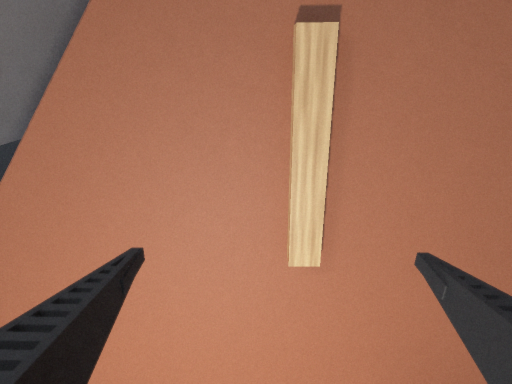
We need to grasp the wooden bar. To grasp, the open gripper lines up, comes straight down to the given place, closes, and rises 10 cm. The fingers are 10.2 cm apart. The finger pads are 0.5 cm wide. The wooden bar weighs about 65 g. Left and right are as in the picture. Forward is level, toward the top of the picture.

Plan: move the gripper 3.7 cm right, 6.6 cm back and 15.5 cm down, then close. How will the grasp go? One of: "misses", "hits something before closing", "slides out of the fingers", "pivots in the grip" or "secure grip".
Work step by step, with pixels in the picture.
Open fingertips: (250, 220) and (361, 222)
Their height above the table: 0.9 cm
Way in: clear.
The fingers overlap it by 0.9 cm from their tips.
Width at the pads: 2.9 cm
Once gripped, the pads press on it head-on.
Weight: about 65 g
Center of mass: (308, 159), 5.9 cm horizontally from the middle of where it's gripped
The pads can hold that.
Answer: secure grip

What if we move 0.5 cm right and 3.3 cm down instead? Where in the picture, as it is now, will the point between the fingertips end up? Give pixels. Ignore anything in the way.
(285, 216)

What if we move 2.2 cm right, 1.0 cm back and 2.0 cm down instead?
(325, 250)

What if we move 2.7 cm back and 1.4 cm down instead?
(276, 289)

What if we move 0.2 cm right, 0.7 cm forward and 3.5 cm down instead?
(278, 201)

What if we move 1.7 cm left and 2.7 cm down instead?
(238, 222)

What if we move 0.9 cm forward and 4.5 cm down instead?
(274, 190)

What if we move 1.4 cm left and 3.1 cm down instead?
(245, 218)

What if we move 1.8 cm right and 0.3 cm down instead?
(326, 251)
